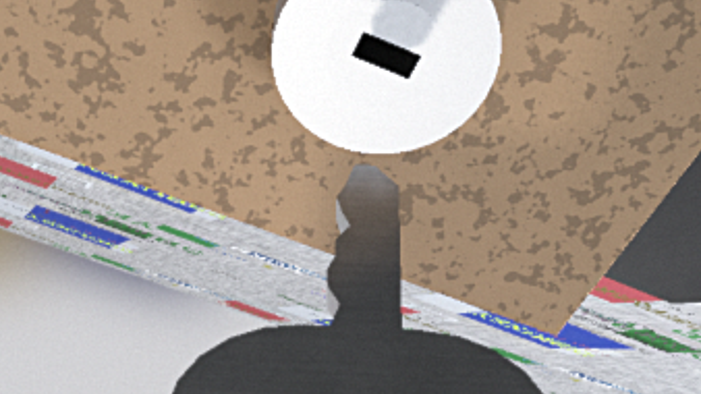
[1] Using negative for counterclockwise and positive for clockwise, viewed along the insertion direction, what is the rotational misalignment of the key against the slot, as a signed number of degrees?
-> -24°
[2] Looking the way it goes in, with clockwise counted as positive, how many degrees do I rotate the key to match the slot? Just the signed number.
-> +24
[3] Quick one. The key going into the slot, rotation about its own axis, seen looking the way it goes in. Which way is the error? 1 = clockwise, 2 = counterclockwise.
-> 2
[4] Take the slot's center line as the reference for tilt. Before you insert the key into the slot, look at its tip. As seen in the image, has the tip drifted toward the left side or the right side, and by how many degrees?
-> The right side, 4 degrees
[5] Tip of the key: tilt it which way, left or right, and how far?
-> 4° to the left
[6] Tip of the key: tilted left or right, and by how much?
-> Right by 4°
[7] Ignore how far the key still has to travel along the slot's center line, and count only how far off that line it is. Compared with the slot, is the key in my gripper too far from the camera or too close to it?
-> It's too far from the camera.
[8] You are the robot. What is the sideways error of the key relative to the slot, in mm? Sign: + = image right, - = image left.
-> -3.6 mm
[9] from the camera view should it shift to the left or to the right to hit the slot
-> to the right
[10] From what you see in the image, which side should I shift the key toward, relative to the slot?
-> The right
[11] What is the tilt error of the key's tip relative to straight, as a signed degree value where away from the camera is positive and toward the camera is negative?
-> -4°
